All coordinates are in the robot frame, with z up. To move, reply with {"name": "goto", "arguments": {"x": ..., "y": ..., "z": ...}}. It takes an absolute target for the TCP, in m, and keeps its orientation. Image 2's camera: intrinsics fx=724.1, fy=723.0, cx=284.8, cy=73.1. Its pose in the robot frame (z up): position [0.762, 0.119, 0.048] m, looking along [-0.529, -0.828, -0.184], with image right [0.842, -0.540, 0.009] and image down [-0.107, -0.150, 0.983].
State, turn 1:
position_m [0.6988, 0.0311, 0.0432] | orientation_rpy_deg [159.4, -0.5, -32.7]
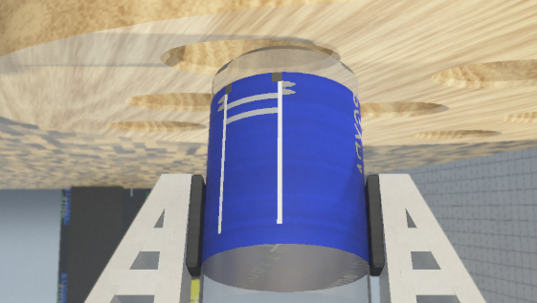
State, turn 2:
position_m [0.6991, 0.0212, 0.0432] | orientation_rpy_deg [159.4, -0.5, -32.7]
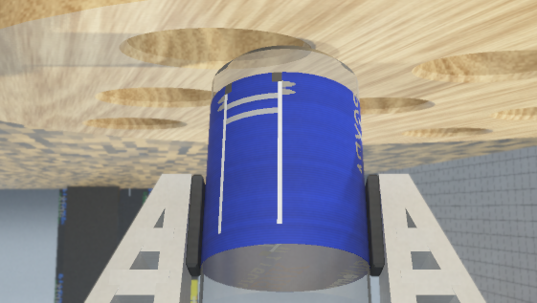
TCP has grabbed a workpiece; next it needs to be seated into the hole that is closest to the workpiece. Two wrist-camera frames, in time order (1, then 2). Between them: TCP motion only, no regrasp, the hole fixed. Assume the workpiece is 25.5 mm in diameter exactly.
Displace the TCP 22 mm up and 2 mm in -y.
{"name": "goto", "arguments": {"x": 0.6991, "y": 0.0192, "z": 0.0652}}
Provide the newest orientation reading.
[159.4, -0.5, -32.7]
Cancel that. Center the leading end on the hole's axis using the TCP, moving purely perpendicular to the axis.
{"name": "goto", "arguments": {"x": 0.6894, "y": 0.0283, "z": 0.0432}}
